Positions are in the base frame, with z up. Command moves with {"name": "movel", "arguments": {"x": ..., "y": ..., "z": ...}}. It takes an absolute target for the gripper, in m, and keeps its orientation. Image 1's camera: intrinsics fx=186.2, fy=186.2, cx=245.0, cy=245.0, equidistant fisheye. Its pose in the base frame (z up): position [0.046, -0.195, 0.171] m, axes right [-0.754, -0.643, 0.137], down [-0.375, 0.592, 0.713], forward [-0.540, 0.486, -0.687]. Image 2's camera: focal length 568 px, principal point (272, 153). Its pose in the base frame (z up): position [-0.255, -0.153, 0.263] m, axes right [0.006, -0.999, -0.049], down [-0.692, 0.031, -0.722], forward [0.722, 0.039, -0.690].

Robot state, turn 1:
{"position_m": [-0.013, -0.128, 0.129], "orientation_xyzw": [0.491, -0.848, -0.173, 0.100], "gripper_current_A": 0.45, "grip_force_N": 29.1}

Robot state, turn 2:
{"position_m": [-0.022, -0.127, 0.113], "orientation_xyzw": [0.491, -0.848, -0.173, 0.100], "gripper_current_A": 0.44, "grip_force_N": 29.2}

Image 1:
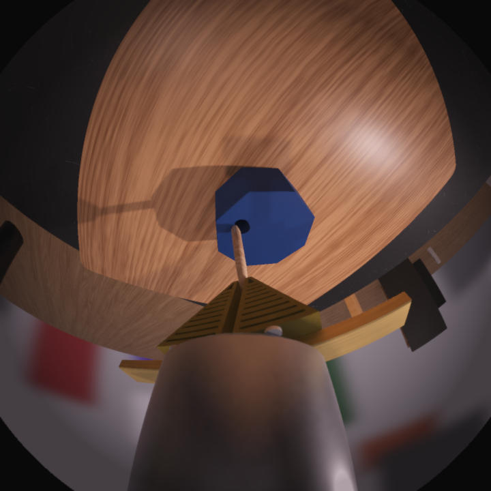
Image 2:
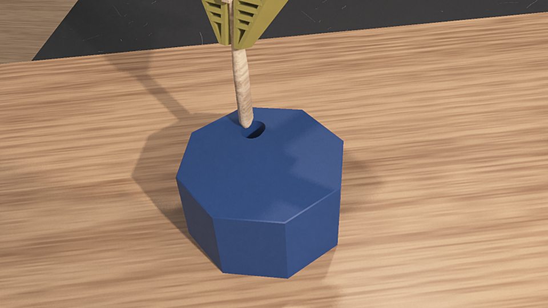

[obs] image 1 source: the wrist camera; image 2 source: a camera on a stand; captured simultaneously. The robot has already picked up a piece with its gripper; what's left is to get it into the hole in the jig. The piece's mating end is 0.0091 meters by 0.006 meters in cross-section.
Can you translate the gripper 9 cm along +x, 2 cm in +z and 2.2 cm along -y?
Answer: {"name": "movel", "arguments": {"x": 0.068, "y": -0.149, "z": 0.133}}
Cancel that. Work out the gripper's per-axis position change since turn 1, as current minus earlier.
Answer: [-0.009, 0.001, -0.016]
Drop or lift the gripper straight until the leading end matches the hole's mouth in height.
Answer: {"name": "movel", "arguments": {"x": -0.022, "y": -0.127, "z": 0.113}}
